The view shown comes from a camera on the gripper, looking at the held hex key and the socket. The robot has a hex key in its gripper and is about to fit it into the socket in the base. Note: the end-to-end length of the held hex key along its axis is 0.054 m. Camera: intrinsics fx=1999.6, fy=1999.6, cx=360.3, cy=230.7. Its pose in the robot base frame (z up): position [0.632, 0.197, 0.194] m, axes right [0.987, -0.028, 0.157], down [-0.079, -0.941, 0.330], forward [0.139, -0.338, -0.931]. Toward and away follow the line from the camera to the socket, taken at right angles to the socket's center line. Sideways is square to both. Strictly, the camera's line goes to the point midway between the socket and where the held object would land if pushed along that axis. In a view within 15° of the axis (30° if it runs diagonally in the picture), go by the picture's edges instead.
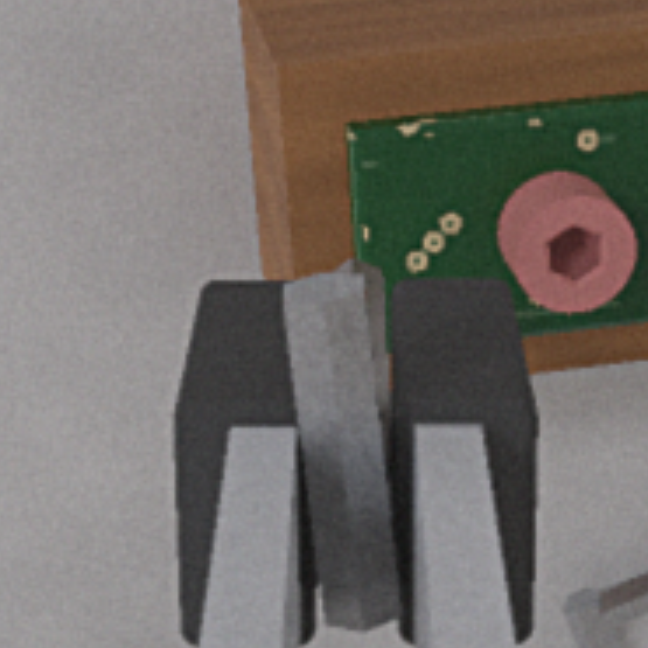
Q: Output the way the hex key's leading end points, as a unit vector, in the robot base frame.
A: [0.15, -0.04, -0.99]
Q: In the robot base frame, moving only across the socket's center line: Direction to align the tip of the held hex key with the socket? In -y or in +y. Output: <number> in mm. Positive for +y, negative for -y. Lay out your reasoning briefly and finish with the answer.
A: Move right ≈ 17.9 mm, along [0.88, 0.47, 0.00]
Move away from the camera ≈ 13.8 mm, along [0.47, -0.88, 0.00]
y: 17.9 × 0.47 + 13.8 × -0.88 = -3.7 mm
Answer: -3.7
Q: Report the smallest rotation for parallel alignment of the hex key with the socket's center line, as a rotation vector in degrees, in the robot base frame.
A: [2, 9, 0]
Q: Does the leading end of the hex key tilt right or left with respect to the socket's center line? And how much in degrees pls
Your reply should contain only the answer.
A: Right, 7 deg
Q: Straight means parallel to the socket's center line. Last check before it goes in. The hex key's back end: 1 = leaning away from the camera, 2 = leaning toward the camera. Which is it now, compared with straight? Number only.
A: 2
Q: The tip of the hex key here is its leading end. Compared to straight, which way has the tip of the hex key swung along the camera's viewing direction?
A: Away from the camera
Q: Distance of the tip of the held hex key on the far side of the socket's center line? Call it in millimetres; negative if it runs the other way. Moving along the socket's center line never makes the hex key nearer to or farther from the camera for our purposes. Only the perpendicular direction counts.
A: -13.8
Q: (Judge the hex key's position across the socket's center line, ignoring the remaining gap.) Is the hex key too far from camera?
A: No
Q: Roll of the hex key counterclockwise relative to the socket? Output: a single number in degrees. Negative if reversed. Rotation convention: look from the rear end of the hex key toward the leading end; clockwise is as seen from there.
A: 3
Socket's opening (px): (576, 255)
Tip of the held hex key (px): (356, 286)
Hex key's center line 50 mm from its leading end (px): (358, 559)
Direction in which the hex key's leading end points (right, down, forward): [0.00, -0.30, 0.95]
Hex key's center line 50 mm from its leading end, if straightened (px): (484, 578)
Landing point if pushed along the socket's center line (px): (334, 237)
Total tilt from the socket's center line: 9 deg
